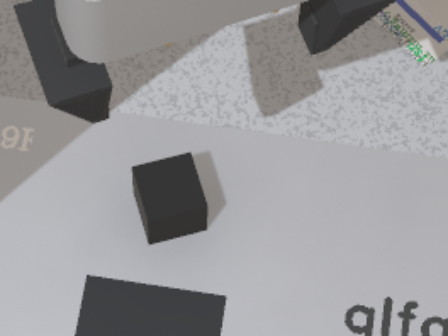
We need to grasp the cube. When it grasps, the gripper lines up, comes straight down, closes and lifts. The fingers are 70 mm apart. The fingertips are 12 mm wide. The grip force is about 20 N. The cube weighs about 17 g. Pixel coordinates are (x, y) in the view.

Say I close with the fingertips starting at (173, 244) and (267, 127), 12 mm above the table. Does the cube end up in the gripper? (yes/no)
no
